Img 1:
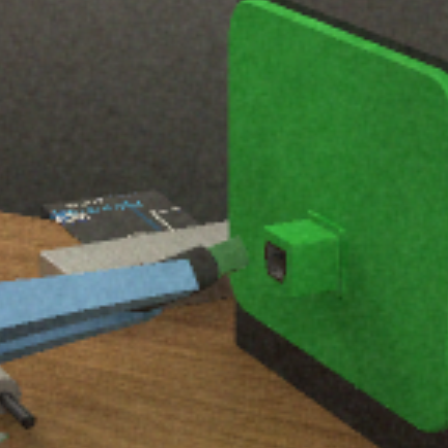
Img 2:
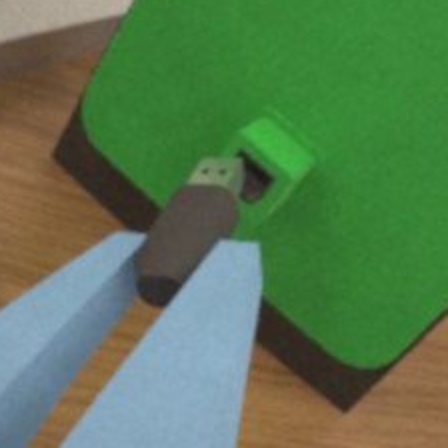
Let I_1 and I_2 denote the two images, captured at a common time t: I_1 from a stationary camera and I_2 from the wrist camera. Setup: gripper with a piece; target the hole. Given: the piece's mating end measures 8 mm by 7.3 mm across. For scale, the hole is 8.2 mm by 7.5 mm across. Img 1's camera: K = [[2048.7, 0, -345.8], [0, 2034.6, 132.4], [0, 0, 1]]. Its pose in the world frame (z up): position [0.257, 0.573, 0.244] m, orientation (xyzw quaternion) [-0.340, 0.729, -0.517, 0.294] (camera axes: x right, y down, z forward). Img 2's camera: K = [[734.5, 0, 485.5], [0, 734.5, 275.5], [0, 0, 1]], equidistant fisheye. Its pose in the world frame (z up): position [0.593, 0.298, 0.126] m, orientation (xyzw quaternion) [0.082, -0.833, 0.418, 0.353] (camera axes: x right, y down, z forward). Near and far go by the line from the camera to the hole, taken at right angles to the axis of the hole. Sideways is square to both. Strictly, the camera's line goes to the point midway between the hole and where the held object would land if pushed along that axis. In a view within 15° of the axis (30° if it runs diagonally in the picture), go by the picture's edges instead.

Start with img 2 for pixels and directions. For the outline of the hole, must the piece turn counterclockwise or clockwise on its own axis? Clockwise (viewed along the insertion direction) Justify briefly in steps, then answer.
Across its tip, its midline runs from (206, 173) to (244, 173)
Matched to the hole, that would run from (208, 162) to (241, 184)
So it's rolled about 37° counterclockwise
Answer: clockwise
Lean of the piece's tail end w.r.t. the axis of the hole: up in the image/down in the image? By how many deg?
15 degrees down
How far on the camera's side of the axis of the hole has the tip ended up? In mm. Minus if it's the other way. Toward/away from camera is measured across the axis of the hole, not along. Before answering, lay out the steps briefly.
Img 2: tip at (225, 173), hole at (247, 179)
Img 1: tip at (238, 253), hole at (275, 262)
Let g be the gap along the axis, d the offset away from img 2's camera, and s the offset downward in img 2
s ≈ -3.5 mm
In img 2 it looks 2.9 mm out along the axis: 0.52 g + 0.85 d + 0.02 s = 2.9
In img 1 it looks 8.5 mm out along the axis: 0.88 g + 0.31 d - 0.35 s = 8.5
Solving: g = 9.0 mm, d = -2.0 mm
Answer: 2.0
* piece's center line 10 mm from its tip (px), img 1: (208, 265)
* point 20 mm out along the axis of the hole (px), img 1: (203, 274)
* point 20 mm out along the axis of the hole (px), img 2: (202, 212)
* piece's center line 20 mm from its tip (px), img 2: (192, 231)
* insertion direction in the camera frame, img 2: [0.14, -0.42, 0.90]
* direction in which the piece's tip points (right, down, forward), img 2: [0.00, -0.61, 0.79]
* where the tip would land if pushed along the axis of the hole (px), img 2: (244, 160)
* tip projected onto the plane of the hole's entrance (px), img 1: (270, 247)
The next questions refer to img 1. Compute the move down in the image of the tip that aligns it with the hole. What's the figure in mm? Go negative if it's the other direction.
3.9
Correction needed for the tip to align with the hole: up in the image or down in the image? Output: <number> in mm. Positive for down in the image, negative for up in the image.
3.9
